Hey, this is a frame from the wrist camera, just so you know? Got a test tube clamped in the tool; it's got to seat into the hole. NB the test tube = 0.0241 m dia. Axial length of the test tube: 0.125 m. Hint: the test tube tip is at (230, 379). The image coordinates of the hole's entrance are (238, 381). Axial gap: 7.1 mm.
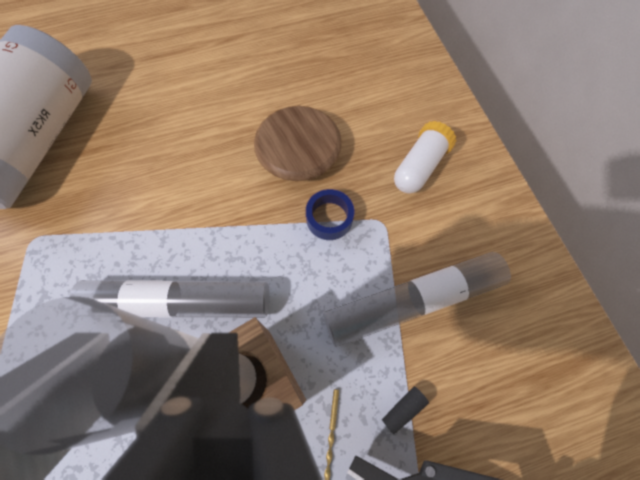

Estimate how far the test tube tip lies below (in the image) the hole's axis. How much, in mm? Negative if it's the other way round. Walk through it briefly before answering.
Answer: Leading end at (230, 379), hole at (238, 381)
Gap along the axis ≈ 7.1 mm
Pushed straight in, it lands at (234, 379)
Its miss has a component of 1.9 px toward the top of the picture
Scale that way ≈ 2.17 px/mm
Offset = 1.9 / 2.17 = 0.9 mm
Answer: -0.9
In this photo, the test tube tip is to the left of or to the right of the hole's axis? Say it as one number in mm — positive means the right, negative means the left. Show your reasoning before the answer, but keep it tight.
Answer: Leading end at (230, 379), hole at (238, 381)
Gap along the axis ≈ 7.1 mm
Pushed straight in, it lands at (234, 379)
Its miss has a component of 4.7 px to the left
Scale that way ≈ 2.02 px/mm
Offset = 4.7 / 2.02 = 2.3 mm
Answer: -2.3
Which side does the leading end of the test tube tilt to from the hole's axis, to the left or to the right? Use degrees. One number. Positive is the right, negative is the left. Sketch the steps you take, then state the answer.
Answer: Leading end at (230, 379)
50 mm back along its center line: (198, 377)
If it were straight, that would be at (198, 377)
The difference has a component of 0.0 px to the right
At about 2.85 px/mm, that's 0.0 / 2.85 = 0.0 mm
Its tail end leans asin(0.0 / 50) = 0° that way
Answer: 0
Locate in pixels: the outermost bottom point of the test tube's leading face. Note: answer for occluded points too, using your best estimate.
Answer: (228, 404)
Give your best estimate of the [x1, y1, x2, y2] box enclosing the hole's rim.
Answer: [210, 352, 266, 411]
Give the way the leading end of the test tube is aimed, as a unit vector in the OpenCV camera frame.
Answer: [0.00, 0.36, 0.93]
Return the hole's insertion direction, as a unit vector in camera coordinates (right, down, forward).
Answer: [0.00, 0.36, 0.93]
